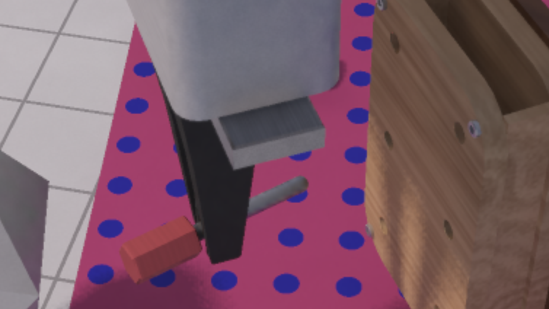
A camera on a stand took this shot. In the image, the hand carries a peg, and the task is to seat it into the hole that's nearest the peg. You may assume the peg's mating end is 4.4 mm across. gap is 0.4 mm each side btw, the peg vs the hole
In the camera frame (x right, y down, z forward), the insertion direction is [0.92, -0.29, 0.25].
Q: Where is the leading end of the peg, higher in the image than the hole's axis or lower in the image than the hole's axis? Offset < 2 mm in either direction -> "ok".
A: Lower
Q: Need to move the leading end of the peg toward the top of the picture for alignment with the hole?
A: Yes
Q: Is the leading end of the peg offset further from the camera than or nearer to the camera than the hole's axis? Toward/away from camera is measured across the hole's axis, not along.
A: Nearer
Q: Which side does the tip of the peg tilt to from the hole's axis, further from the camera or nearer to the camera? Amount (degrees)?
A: 7 degrees further
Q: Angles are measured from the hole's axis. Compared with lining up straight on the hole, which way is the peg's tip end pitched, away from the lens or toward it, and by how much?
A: Away from the lens, 7°
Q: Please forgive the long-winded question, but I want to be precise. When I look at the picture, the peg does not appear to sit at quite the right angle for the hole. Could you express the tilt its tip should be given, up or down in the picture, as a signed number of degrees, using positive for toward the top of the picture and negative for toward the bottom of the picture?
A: -8°
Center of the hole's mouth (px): [388, 140]
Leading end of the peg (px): [307, 180]
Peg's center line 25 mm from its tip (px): [224, 219]
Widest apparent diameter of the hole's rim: 19 px
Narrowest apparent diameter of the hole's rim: 6 px
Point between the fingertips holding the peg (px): [217, 240]
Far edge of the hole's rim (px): [385, 141]
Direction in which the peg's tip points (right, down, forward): [0.84, -0.41, 0.36]
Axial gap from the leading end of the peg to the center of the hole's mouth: 28 mm
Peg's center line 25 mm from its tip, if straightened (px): [216, 208]
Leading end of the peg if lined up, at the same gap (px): [294, 168]
